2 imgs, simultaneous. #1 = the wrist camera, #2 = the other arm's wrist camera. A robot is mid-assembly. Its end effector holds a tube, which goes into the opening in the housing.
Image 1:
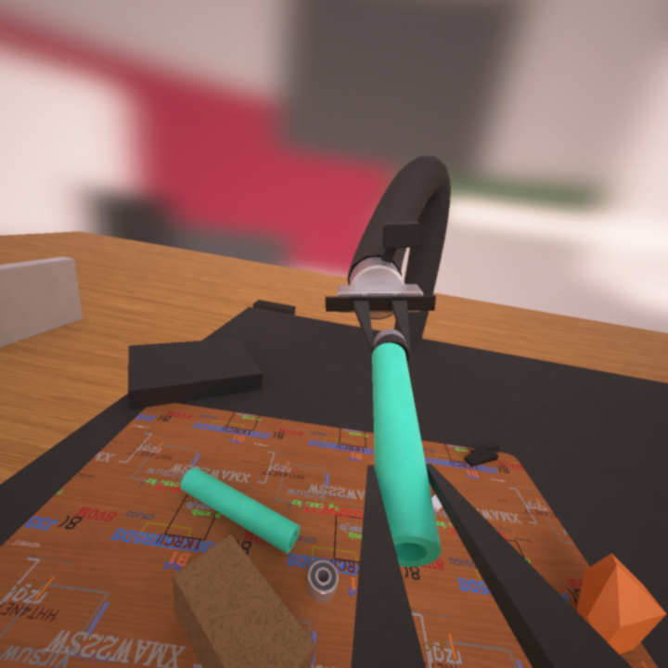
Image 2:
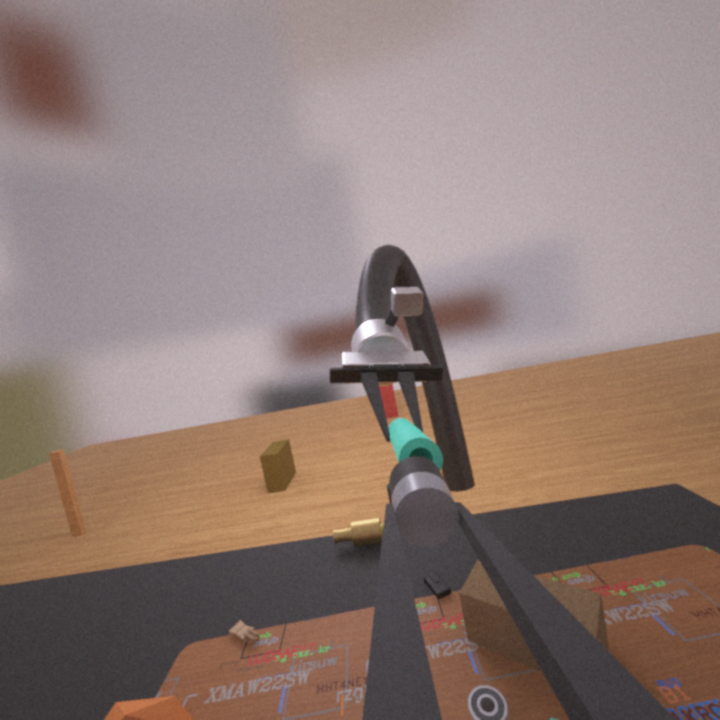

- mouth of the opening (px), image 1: (393, 357)
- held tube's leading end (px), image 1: (388, 356)
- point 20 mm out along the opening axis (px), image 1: (395, 367)
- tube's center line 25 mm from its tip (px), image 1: (390, 378)
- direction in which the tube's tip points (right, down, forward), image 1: [0.08, -0.51, 0.86]
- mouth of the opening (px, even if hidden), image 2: (415, 481)
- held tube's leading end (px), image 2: (420, 459)
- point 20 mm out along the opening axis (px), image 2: (410, 463)
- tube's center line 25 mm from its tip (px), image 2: (414, 451)
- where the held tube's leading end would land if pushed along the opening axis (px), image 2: (425, 471)
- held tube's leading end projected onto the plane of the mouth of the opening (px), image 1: (387, 350)

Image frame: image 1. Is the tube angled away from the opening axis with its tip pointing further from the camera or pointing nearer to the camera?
nearer

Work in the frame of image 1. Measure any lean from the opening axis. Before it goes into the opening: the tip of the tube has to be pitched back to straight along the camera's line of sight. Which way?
Away from the lens

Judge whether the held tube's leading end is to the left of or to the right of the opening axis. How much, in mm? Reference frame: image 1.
3.0 mm left

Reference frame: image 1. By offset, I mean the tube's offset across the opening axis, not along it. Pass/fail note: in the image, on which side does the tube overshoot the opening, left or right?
Left

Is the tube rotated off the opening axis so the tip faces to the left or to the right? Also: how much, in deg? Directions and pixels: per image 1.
5° right

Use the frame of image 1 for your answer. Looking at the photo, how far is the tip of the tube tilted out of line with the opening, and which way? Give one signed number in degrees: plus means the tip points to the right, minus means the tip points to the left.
5°

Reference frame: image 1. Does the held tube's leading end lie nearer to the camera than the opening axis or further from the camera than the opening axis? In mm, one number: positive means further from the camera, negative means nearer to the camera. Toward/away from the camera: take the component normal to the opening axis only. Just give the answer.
-6.5

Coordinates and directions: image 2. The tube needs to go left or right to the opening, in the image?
Left

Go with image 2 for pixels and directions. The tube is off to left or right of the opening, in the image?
Right
